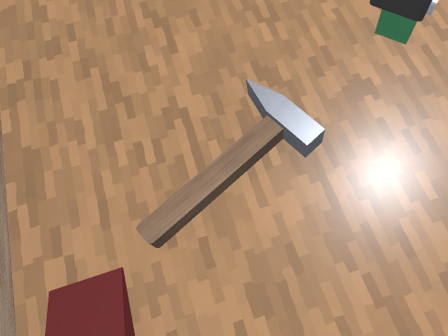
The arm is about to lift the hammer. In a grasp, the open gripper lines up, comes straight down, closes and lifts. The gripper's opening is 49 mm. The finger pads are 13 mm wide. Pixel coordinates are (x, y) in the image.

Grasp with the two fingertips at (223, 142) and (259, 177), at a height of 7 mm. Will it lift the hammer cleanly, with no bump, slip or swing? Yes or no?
Yes
